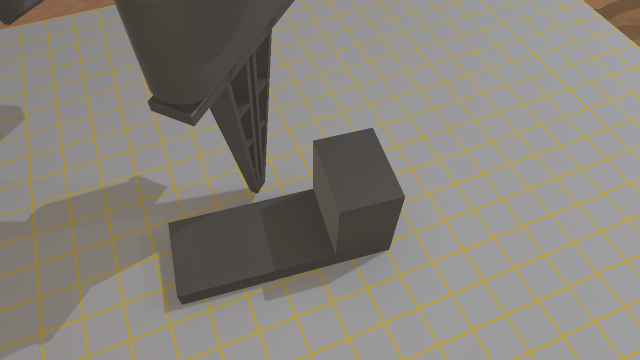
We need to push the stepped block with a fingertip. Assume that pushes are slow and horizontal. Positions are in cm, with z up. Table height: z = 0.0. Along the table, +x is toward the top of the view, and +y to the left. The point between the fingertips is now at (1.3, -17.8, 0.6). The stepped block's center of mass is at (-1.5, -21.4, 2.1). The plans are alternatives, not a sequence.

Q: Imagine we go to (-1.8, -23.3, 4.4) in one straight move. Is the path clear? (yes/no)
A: no

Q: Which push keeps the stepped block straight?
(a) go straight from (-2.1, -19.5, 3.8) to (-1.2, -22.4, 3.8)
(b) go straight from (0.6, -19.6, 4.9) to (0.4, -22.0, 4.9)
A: (a)

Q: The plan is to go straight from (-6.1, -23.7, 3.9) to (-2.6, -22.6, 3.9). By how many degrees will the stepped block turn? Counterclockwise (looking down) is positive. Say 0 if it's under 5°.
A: 11
